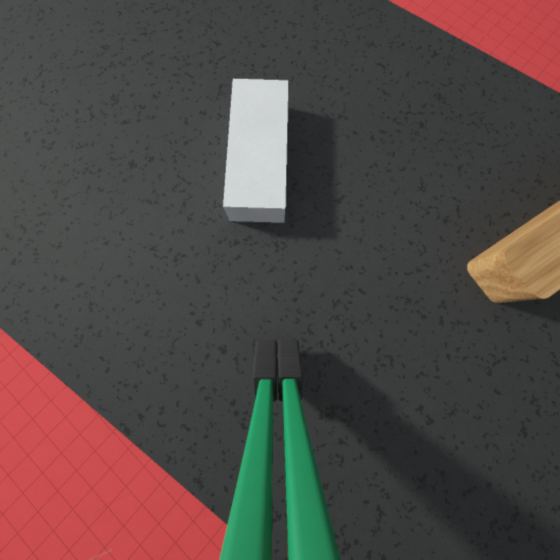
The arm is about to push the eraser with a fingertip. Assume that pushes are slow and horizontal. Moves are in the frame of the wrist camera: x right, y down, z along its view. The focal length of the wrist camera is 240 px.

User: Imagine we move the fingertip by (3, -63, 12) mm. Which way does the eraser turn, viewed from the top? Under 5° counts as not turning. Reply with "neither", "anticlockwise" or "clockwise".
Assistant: anticlockwise
